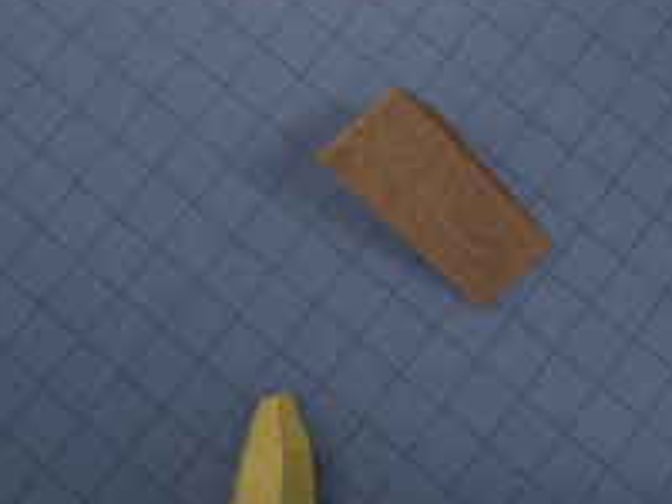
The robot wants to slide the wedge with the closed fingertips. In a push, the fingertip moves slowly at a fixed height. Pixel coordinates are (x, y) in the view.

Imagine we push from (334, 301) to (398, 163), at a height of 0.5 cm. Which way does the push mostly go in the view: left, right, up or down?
up

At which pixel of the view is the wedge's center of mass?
(428, 182)

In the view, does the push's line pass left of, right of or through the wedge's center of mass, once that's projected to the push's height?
Left of it

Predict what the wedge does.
It slides, and turns clockwise by about 45° (seen from above).
